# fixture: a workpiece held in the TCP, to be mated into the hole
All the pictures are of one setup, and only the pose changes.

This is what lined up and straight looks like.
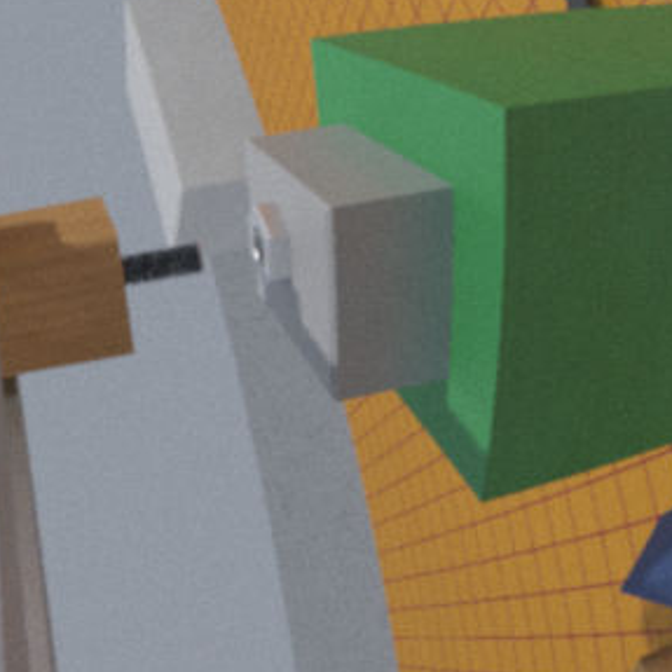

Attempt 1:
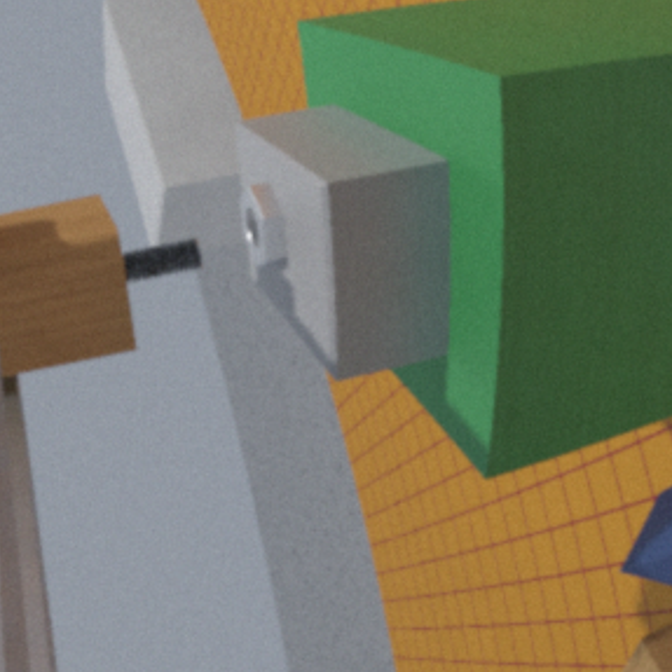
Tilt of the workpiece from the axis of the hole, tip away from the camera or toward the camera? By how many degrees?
0.0°

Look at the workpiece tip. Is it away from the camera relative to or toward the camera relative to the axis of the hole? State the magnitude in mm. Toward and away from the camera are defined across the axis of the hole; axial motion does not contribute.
2 mm away

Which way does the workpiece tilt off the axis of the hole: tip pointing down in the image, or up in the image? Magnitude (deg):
0.0°

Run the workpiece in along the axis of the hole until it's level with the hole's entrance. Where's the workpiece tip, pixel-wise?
[251, 242]

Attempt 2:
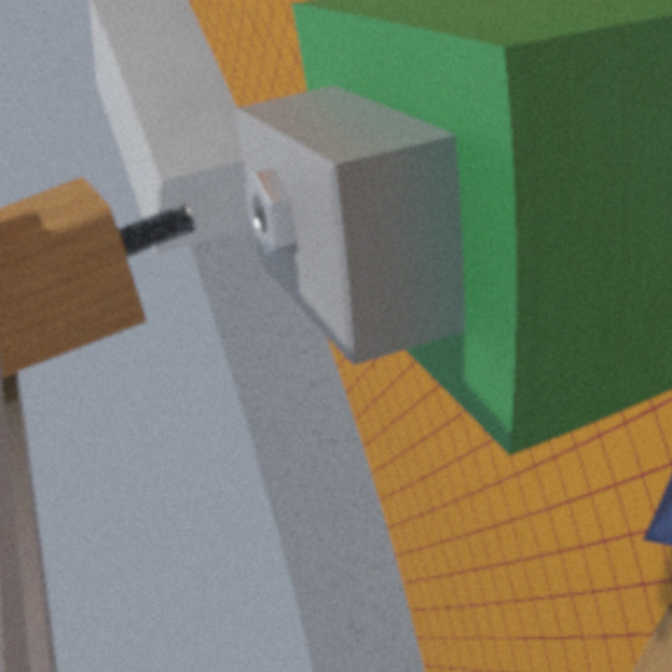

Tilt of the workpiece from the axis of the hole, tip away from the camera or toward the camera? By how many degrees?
1.9° away

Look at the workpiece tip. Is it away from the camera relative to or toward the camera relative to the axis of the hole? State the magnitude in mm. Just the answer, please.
6 mm away

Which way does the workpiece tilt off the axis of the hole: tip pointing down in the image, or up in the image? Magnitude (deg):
6.4° up

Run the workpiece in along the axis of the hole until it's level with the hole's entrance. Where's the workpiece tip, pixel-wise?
[247, 202]

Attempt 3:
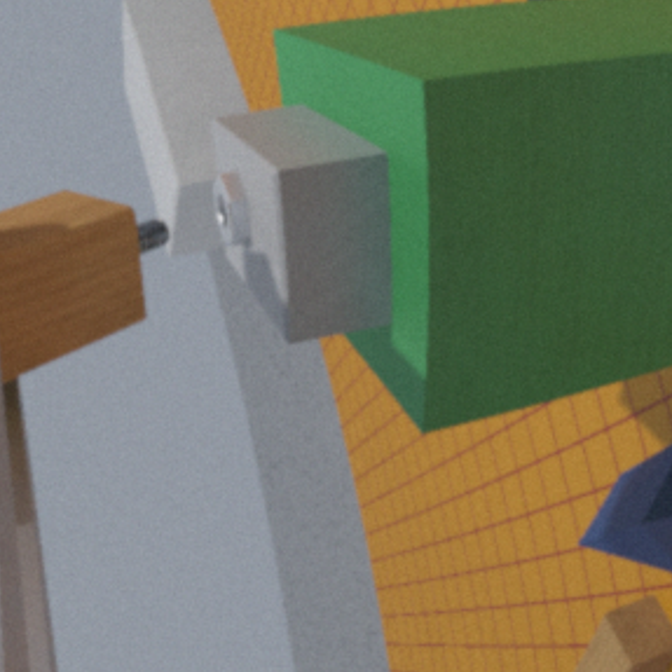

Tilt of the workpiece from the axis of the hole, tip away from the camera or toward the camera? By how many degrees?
30.7° away

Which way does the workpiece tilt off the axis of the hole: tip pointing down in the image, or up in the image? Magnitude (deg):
8.5° up

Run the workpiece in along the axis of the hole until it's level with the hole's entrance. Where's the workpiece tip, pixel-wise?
[224, 219]

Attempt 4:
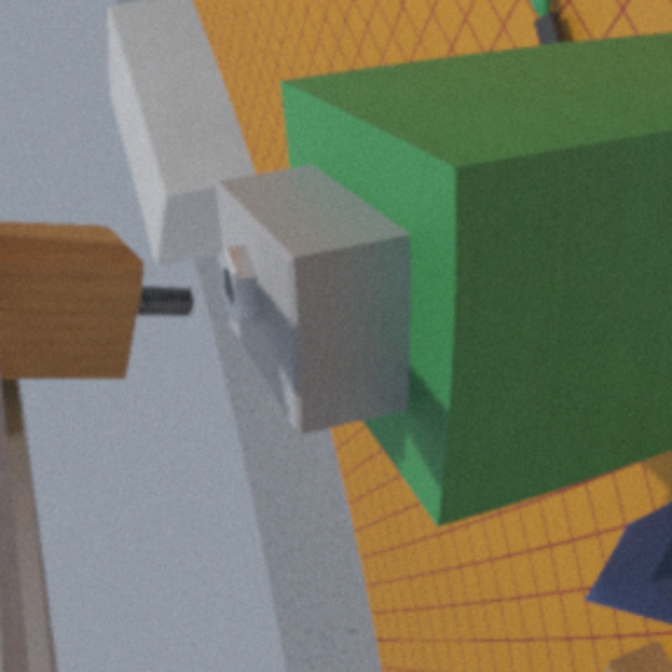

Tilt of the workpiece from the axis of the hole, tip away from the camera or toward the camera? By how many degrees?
16.0° away

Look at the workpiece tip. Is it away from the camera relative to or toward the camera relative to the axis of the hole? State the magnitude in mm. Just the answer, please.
1 mm away

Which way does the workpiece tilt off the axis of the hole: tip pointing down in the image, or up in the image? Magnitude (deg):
11.2° down

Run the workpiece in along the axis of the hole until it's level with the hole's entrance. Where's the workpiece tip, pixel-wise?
[228, 293]

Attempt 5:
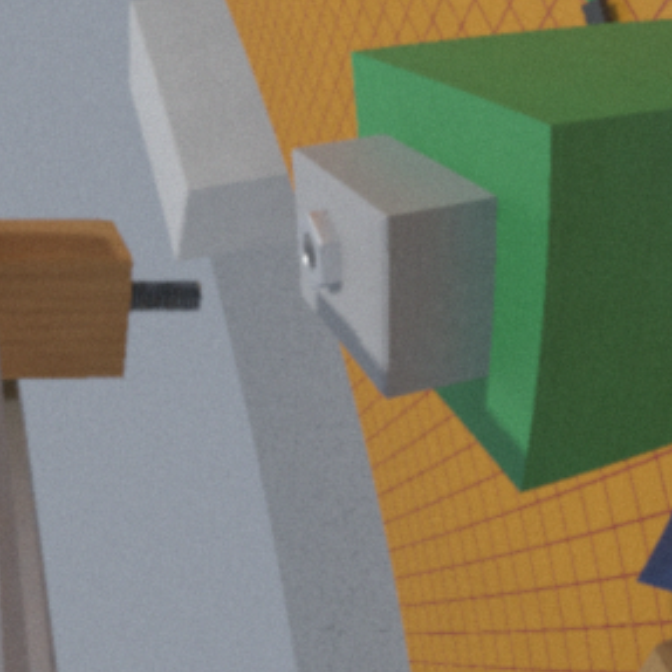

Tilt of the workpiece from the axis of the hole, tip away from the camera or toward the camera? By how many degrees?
6.3° away

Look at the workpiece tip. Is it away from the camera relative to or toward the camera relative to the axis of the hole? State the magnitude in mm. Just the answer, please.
2 mm toward

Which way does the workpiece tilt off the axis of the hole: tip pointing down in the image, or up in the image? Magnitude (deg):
9.9° down

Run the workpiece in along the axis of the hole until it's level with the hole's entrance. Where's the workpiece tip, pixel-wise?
[316, 273]

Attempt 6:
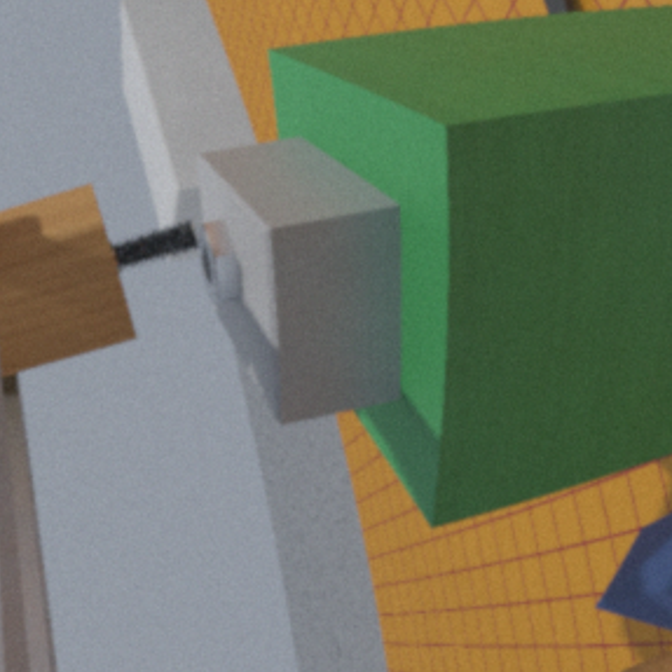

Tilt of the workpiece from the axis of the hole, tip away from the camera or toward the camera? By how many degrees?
4.5° toward

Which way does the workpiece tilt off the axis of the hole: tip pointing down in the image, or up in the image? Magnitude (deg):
5.9° up

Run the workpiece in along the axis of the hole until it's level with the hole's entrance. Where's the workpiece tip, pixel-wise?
[202, 232]

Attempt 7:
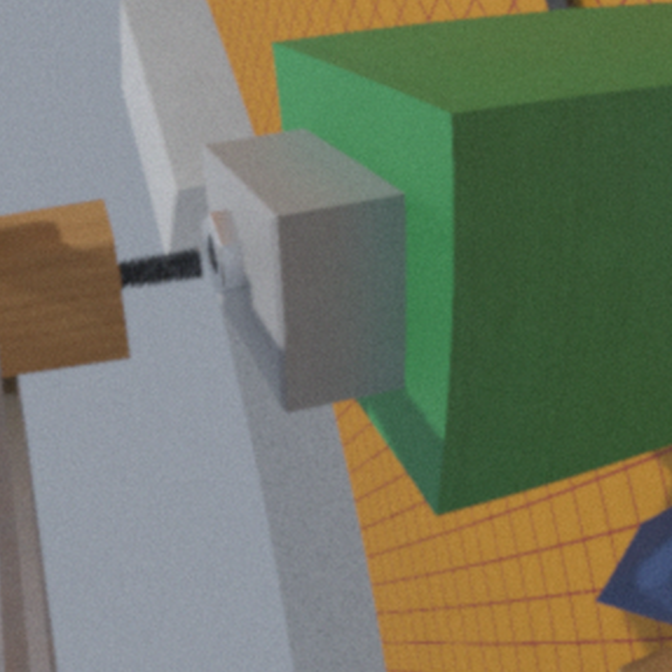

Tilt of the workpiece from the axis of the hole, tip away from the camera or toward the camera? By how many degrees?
2.2° toward

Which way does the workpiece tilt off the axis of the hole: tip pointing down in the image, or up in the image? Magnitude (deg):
1.4° down

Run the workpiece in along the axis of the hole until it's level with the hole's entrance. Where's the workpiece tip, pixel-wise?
[213, 260]
